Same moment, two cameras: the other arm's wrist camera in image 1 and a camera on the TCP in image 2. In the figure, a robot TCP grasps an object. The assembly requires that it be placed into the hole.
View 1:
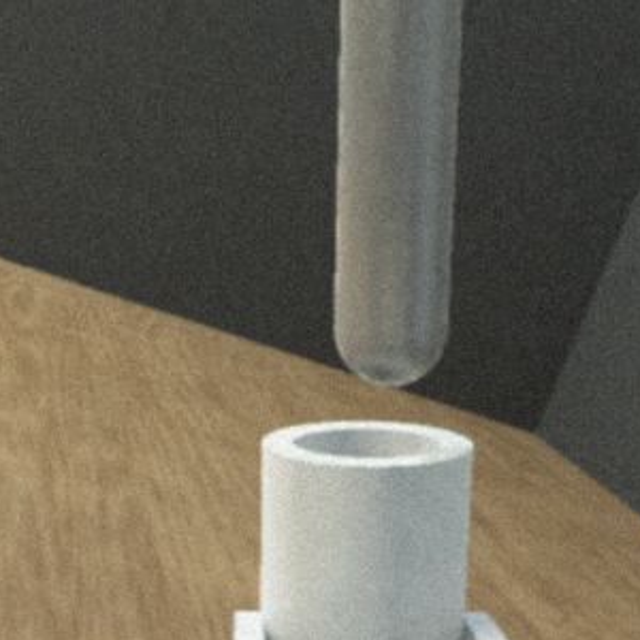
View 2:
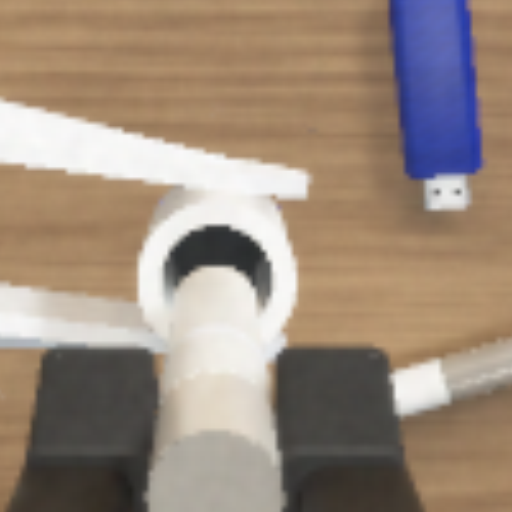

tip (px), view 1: (389, 383)
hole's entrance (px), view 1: (366, 442)
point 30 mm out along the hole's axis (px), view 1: (378, 16)
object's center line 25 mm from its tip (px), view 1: (400, 24)
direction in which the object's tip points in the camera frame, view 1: [0.00, 0.95, 0.31]
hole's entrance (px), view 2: (216, 281)
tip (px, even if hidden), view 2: (215, 302)
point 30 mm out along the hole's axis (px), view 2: (217, 323)
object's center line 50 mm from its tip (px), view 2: (215, 388)
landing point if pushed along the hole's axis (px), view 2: (215, 296)
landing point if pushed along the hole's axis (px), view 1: (387, 442)
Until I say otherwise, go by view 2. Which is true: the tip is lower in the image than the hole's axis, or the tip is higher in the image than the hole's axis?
lower
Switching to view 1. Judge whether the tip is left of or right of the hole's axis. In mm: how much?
right, 2 mm
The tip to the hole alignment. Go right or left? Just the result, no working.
left
